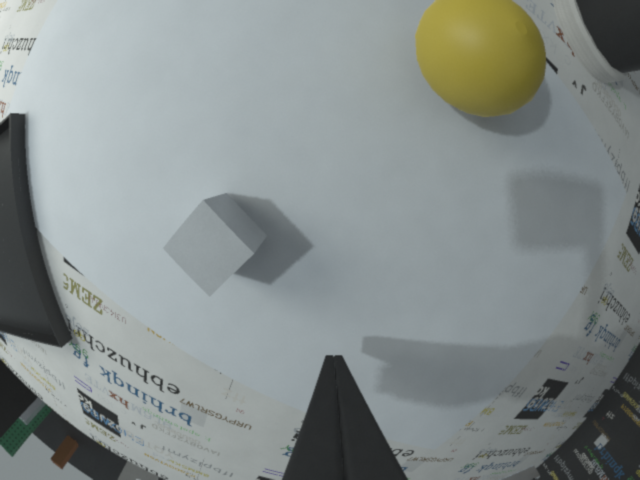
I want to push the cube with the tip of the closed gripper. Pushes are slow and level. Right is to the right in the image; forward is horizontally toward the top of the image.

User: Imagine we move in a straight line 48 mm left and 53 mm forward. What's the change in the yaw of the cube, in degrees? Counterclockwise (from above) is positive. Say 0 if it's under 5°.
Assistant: 0

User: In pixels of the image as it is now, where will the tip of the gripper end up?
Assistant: (228, 266)

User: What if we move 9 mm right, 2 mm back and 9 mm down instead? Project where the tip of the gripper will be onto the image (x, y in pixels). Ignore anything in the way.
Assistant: (349, 354)

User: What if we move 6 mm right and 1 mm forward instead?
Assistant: (345, 361)
